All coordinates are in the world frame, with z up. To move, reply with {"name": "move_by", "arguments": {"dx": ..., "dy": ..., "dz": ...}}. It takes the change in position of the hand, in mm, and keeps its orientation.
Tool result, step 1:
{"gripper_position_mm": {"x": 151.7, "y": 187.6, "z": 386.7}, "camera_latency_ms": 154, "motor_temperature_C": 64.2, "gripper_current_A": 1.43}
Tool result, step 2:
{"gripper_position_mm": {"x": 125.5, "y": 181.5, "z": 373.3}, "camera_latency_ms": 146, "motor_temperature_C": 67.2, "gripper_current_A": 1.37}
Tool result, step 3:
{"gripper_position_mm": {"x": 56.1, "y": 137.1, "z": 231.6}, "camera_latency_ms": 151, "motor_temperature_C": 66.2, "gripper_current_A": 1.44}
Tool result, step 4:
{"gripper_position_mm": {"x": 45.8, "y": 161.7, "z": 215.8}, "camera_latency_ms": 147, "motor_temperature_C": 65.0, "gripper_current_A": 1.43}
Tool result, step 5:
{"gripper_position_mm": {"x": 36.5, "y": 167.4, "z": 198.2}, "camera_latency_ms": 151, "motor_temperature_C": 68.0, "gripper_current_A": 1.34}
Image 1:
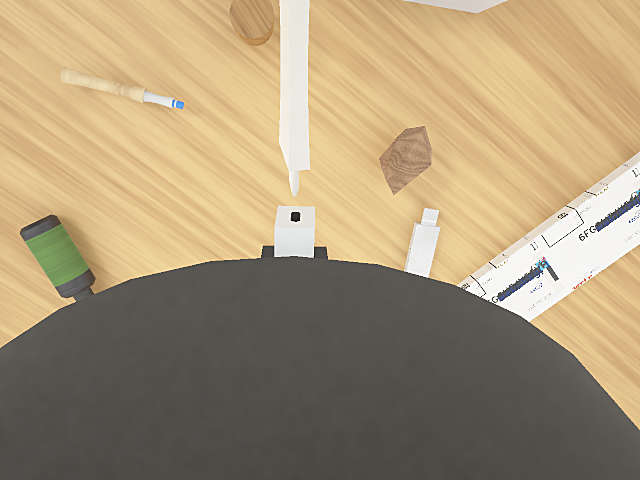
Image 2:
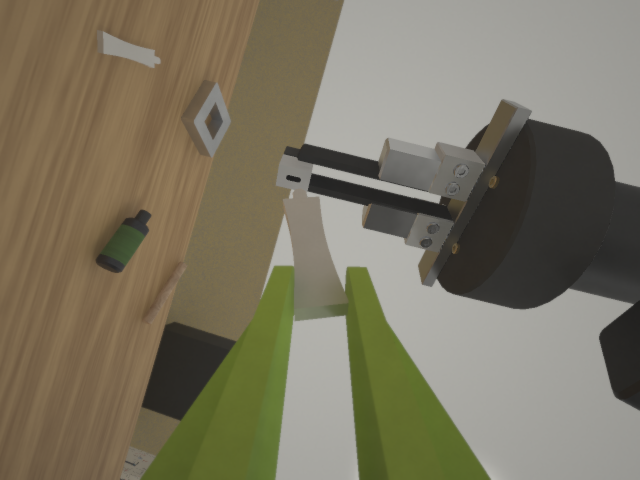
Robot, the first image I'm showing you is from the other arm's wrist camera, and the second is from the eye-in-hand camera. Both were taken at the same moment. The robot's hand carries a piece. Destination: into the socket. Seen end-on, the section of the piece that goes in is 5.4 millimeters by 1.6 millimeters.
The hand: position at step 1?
{"x": 151.7, "y": 187.6, "z": 386.7}
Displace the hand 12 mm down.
{"name": "move_by", "arguments": {"dx": 0.0, "dy": 0.0, "dz": -12.0}}
